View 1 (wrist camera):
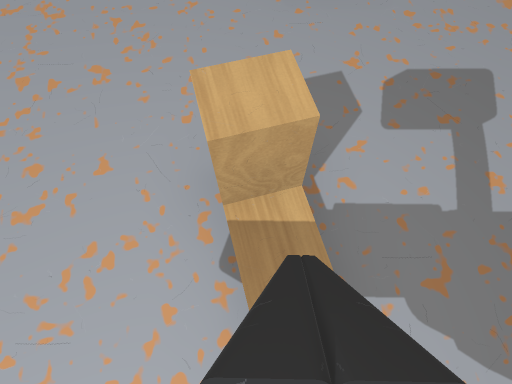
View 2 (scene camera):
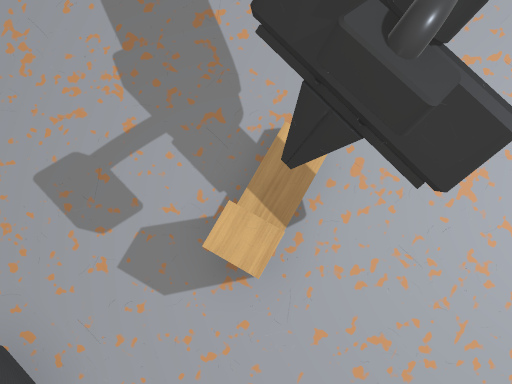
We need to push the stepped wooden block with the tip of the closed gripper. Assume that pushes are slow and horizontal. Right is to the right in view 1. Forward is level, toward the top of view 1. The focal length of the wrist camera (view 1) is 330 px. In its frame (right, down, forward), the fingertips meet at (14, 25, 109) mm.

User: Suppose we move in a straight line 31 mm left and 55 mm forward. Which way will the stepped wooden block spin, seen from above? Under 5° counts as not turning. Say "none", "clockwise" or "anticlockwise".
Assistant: clockwise

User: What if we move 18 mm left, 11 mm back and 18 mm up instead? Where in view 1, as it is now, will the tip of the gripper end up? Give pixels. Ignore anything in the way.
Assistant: (242, 296)

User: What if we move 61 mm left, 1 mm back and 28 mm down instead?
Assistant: (141, 285)

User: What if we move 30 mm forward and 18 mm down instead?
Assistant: (291, 206)

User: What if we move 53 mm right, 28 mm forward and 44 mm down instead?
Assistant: (396, 230)

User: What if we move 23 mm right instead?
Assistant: (369, 268)

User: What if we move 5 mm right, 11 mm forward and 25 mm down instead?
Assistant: (303, 254)
